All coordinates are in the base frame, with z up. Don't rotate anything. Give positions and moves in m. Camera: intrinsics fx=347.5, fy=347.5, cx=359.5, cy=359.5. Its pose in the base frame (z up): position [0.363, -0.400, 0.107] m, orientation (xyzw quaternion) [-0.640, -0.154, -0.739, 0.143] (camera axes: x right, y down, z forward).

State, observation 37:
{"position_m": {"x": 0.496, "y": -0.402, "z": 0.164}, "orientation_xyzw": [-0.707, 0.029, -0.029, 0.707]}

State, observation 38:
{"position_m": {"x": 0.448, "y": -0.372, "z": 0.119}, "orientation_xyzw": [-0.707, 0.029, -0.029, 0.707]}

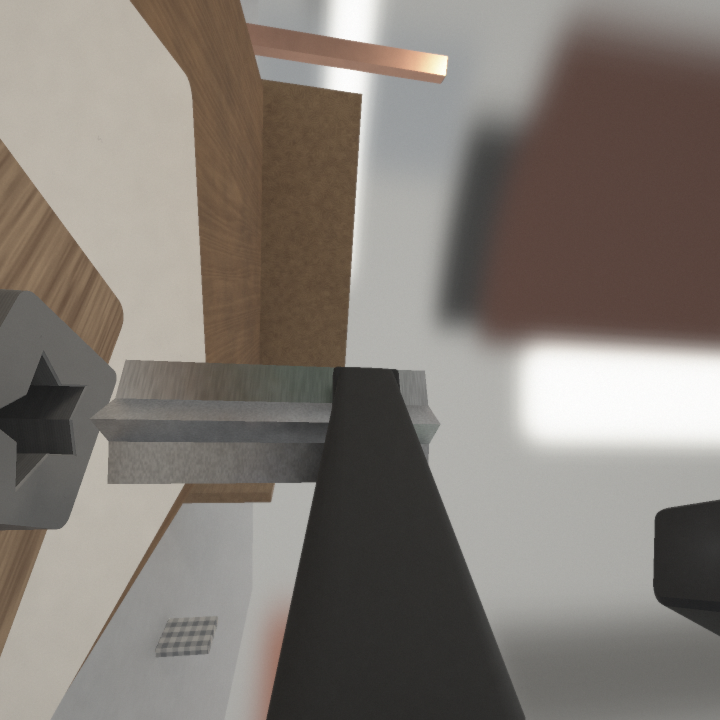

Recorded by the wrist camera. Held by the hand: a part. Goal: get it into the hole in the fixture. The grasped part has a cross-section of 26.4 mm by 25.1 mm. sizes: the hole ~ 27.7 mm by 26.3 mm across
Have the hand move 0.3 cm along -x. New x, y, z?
{"x": 0.445, "y": -0.372, "z": 0.119}
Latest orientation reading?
[-0.707, 0.029, -0.029, 0.707]
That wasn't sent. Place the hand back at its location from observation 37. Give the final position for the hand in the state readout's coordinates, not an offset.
{"x": 0.496, "y": -0.402, "z": 0.164}
